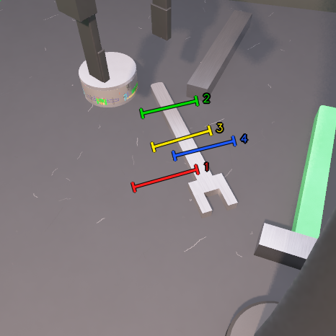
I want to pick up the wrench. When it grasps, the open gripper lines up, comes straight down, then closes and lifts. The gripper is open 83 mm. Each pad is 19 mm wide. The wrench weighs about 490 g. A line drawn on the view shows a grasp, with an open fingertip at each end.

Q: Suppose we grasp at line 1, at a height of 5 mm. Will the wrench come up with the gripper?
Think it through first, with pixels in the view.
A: Open fingertips: [133, 187] and [196, 169]
Way in: a finger hits the wrench at [194, 160].
Answer: No
